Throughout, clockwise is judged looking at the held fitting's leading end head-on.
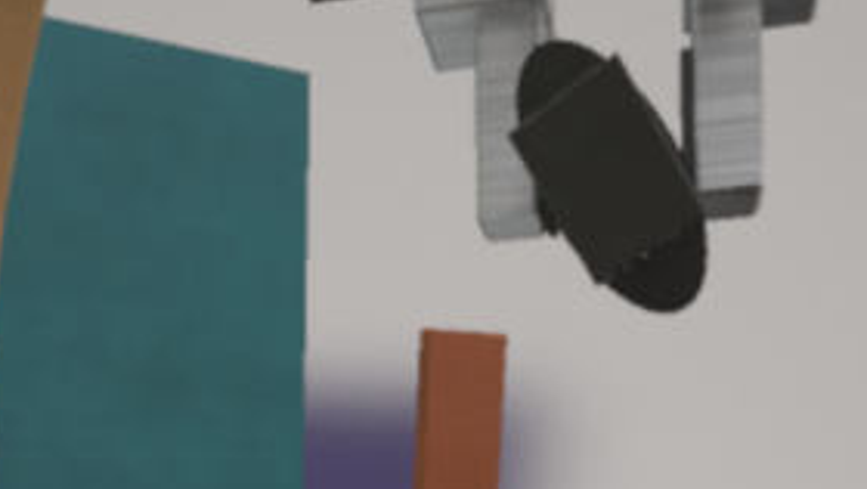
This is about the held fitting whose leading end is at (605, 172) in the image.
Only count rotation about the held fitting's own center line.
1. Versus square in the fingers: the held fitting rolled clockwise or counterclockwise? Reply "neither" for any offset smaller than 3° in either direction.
counterclockwise
